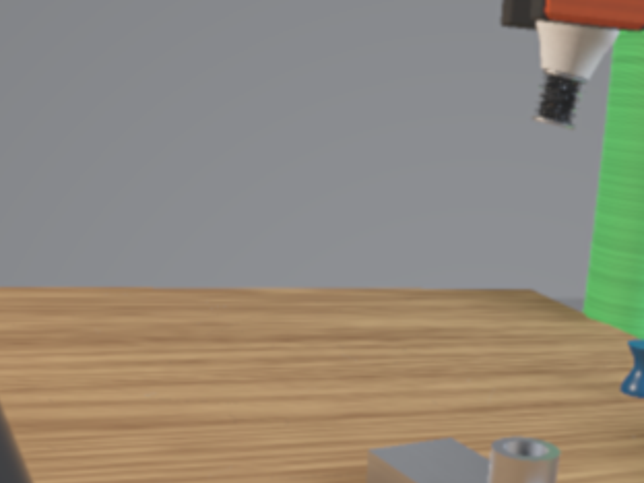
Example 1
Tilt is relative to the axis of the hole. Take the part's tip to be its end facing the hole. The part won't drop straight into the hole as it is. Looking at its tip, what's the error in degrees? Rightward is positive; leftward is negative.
-8°
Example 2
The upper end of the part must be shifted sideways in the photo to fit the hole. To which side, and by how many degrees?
Left, 8°
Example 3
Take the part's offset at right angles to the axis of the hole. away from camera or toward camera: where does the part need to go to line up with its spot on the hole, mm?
toward camera, 7.3 mm
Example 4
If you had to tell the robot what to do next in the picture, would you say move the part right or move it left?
I'd say move it right.
